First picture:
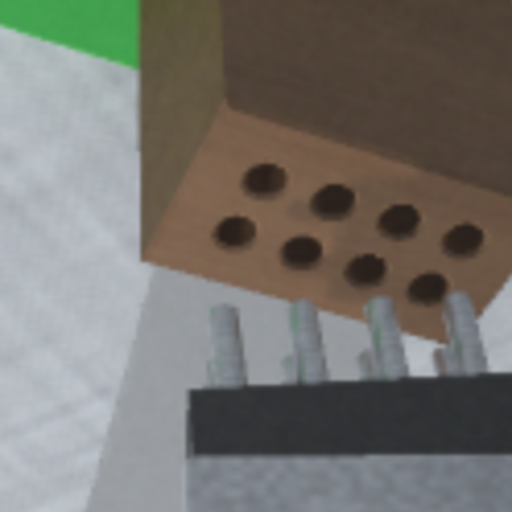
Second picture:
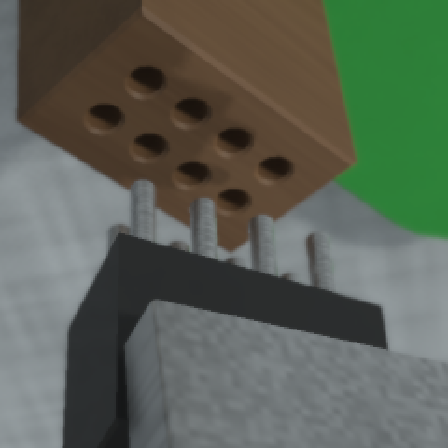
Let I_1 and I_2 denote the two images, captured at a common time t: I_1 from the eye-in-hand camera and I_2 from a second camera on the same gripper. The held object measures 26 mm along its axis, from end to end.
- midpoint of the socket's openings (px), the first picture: [351, 238]
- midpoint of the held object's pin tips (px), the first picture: [336, 335]
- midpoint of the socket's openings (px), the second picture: [191, 145]
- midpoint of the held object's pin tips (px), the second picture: [218, 236]
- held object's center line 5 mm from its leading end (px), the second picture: [221, 281]
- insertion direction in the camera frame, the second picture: [-0.04, -0.78, 0.62]
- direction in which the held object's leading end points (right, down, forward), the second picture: [0.00, -0.76, 0.65]
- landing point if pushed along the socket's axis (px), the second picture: [209, 153]
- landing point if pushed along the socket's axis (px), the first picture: [325, 234]
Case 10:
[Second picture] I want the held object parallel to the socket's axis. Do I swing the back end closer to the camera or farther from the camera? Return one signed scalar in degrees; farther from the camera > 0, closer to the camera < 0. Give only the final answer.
3
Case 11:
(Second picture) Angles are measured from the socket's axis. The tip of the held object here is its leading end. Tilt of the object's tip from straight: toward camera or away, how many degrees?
Away, 3°
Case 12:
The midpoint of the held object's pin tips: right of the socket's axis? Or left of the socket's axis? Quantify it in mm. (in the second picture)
1 mm right
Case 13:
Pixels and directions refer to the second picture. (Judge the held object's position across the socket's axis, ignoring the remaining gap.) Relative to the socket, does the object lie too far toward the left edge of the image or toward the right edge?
It lies too far toward the right edge.
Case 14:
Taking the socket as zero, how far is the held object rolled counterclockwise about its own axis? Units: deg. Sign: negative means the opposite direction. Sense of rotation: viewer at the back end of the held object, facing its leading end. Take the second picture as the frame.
21
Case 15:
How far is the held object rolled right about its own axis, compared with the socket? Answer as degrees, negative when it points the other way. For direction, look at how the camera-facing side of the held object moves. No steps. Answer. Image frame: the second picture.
-21
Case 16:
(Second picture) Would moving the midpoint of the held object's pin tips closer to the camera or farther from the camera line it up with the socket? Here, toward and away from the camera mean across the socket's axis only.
closer
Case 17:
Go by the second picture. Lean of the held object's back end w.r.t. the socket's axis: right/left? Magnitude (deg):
2° left
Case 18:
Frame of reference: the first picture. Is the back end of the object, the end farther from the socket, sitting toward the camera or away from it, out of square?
Away from it
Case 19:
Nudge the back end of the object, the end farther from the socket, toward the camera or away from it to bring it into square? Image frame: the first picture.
Toward the camera
